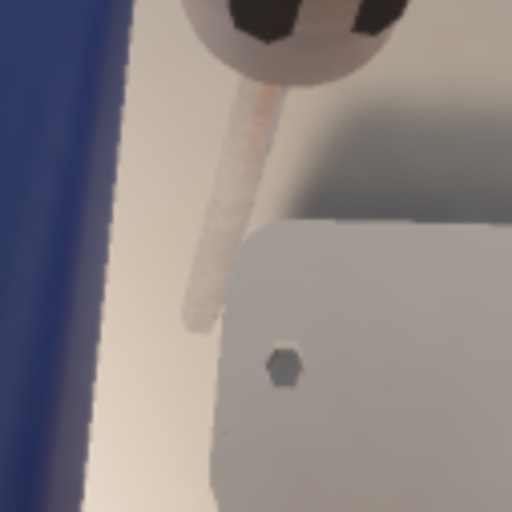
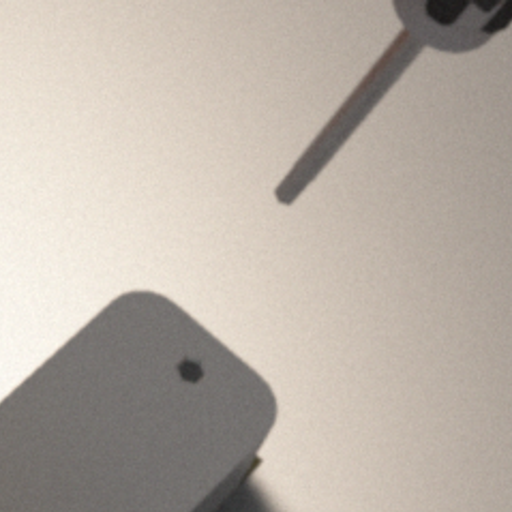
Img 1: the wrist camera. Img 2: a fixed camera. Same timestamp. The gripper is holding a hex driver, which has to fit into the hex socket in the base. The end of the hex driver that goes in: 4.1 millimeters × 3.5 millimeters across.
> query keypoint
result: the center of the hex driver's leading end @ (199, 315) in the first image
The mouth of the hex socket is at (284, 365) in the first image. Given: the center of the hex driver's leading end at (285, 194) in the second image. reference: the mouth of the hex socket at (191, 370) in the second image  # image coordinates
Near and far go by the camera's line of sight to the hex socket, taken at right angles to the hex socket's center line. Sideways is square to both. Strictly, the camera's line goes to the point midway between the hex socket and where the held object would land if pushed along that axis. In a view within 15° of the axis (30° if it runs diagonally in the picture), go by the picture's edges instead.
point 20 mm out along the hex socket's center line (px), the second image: (222, 309)
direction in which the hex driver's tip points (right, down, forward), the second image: [-0.27, 0.21, 0.94]
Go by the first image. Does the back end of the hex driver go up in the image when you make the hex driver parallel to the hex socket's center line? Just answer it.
no
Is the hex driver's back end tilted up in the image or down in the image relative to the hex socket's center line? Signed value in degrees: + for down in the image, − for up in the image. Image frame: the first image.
-8.7
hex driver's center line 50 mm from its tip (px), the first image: (257, 105)
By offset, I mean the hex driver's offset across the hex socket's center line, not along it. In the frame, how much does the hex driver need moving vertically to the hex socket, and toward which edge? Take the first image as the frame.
1 mm, toward the top edge
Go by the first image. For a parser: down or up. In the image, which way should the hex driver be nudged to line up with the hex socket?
up
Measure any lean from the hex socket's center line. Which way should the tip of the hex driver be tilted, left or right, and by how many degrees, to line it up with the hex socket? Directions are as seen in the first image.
Right, 10.1 degrees
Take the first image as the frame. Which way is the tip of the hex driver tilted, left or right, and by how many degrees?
Left, 10.1 degrees
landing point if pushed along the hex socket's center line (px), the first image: (235, 375)
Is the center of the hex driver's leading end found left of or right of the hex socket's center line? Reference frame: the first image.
left
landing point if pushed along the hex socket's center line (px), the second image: (208, 345)
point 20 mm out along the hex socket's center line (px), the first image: (275, 342)
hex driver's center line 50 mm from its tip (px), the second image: (393, 62)
